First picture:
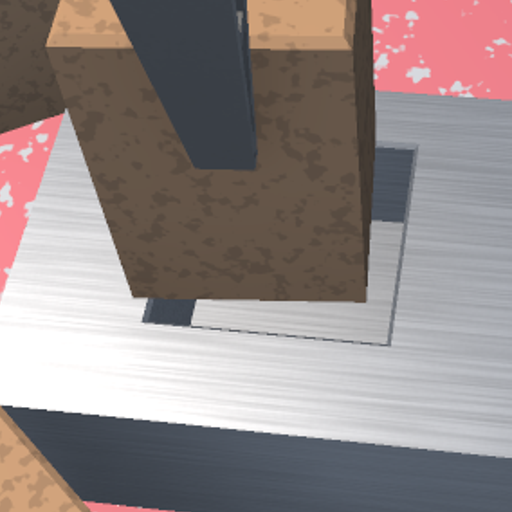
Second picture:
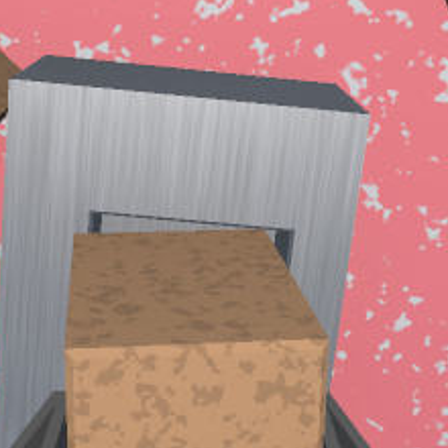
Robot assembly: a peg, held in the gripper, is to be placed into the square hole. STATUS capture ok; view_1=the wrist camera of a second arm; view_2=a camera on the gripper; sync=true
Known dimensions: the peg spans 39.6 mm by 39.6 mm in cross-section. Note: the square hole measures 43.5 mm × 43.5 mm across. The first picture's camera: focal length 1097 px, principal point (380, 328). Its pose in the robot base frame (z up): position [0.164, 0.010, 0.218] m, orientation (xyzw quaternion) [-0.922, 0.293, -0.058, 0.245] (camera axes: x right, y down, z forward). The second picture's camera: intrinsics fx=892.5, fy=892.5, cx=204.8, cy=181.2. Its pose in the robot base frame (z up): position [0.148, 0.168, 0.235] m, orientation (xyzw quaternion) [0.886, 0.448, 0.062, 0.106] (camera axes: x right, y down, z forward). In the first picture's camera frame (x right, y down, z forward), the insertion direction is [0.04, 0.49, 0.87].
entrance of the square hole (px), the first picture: (285, 229)
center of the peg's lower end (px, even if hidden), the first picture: (261, 215)
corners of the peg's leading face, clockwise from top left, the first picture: (174, 139), (369, 142), (359, 300), (142, 296)
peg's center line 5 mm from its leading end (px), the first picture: (258, 197)
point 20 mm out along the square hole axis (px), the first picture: (272, 164)
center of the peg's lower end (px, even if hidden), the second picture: (169, 317)
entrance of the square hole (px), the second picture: (182, 316)
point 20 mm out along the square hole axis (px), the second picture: (181, 354)
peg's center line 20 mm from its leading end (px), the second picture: (177, 359)
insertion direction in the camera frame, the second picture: [-0.01, -0.24, 0.97]
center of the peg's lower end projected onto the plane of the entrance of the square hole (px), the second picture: (170, 302)
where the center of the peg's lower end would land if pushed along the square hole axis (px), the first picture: (267, 241)
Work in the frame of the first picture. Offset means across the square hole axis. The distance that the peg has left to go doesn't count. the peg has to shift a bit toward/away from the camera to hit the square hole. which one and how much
away, 2 mm
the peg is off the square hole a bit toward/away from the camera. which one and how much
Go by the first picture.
toward, 2 mm
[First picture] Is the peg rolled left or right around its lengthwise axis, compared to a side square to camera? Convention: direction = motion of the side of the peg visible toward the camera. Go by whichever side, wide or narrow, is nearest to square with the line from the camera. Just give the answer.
left
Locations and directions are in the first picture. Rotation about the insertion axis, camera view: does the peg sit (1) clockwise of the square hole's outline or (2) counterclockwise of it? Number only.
2
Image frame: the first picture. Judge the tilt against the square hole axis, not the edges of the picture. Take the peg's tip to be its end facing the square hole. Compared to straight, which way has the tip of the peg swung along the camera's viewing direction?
Toward the camera
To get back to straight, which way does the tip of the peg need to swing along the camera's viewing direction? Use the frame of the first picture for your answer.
Away from the camera
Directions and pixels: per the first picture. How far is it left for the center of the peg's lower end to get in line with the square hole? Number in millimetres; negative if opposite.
-4
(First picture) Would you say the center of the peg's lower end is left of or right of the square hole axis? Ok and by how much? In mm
4 mm left
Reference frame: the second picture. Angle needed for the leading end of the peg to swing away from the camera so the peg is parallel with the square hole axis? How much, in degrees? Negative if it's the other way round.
0
